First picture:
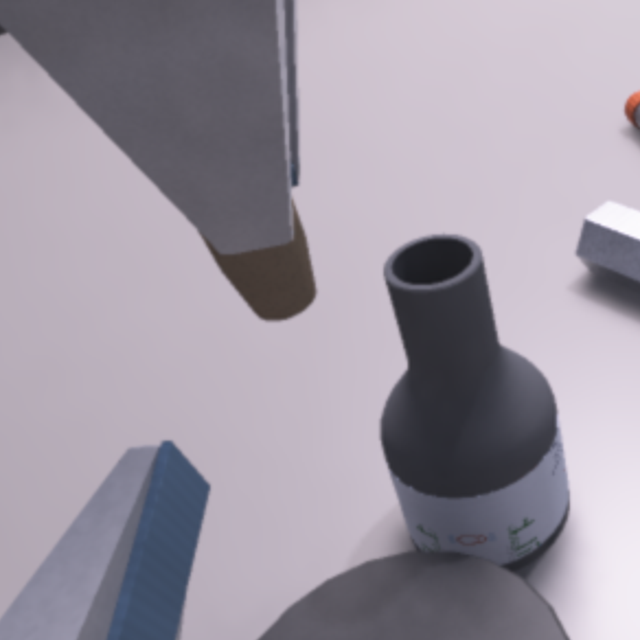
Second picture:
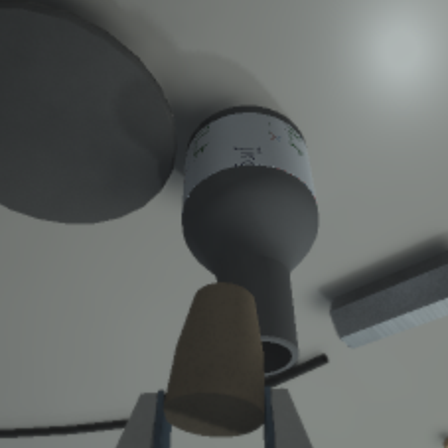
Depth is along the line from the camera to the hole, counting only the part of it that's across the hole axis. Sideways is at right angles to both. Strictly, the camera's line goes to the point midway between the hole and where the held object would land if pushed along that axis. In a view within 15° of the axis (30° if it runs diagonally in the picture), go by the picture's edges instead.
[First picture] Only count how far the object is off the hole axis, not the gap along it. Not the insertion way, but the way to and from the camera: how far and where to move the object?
3.0 mm farther from the camera
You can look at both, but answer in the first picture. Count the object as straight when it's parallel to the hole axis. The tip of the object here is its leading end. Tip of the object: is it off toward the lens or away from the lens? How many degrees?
Away from the lens, 4°
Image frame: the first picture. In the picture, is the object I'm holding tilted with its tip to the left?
No
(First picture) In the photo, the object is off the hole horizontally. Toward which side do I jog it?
The right side
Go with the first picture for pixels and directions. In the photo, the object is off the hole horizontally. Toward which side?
The left side
